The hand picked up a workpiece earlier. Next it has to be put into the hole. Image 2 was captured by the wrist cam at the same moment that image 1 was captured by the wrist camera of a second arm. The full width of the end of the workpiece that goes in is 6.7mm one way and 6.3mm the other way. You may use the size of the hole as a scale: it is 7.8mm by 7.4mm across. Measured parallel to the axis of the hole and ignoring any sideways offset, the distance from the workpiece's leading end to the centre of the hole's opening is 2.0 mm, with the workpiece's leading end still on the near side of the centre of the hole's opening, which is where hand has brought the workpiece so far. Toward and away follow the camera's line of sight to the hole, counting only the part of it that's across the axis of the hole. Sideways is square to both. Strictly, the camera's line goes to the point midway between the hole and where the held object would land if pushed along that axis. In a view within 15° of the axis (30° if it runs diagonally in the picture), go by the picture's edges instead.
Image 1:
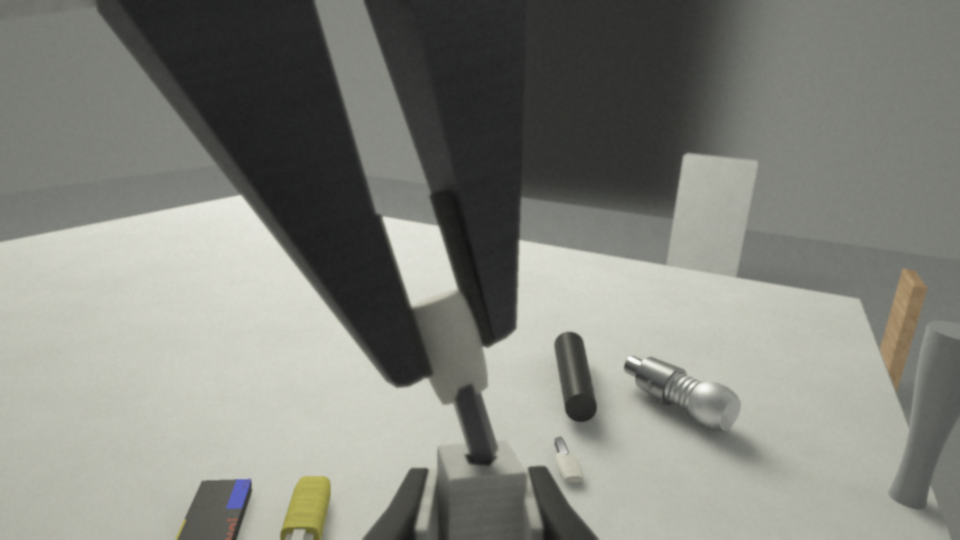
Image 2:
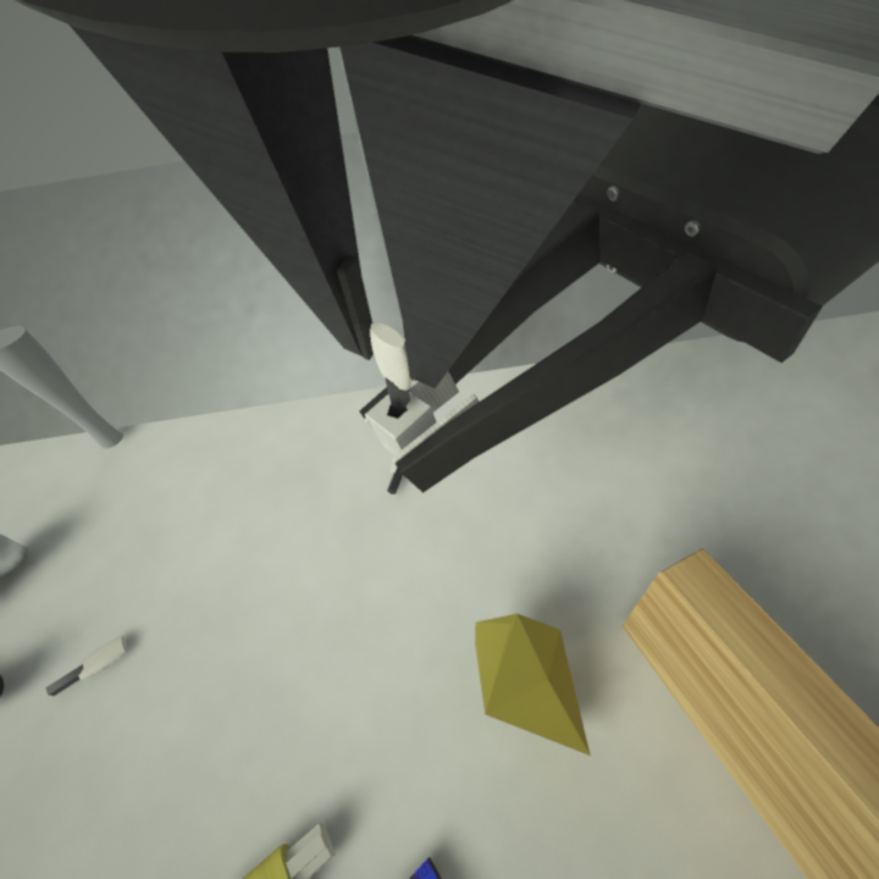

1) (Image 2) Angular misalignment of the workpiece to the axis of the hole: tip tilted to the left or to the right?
Left
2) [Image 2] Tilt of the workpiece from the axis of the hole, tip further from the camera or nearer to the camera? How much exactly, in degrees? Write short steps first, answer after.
If it were straight, the workpiece would be seen about 44° from end-on
It's seen about 28° from end-on
Its tail end leans 44 - 28 = 16° nearer to the camera, so its tip points further from the camera
=> 16° further
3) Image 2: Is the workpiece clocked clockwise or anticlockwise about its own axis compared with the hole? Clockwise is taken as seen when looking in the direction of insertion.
Anticlockwise
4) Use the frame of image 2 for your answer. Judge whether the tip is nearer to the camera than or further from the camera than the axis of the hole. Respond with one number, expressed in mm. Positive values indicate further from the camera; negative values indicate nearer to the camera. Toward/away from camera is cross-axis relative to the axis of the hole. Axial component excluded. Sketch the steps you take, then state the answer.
Image 2: tip at (400, 401), hole at (396, 410)
Image 1: tip at (484, 455), hole at (480, 458)
Let g be the gap along the axis, d the offset away from image 2's camera, and s the offset to the right in image 2
s ≈ 2.3 mm
In image 2 it looks 2.2 mm out along the axis: 0.68 g + 0.73 d - 0.01 s = 2.2
In image 1 it looks 0.7 mm out along the axis: 0.89 g - 0.06 d - 0.45 s = 0.7
Solving: g = 2.0 mm, d = 1.2 mm
=> 1.2
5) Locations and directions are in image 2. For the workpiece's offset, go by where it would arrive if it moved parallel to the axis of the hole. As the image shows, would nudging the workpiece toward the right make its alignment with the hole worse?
Yes
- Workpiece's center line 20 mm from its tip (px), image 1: (458, 374)
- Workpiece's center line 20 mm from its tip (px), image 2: (394, 370)
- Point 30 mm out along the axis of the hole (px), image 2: (365, 345)
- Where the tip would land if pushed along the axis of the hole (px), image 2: (401, 404)
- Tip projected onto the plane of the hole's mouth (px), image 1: (484, 463)
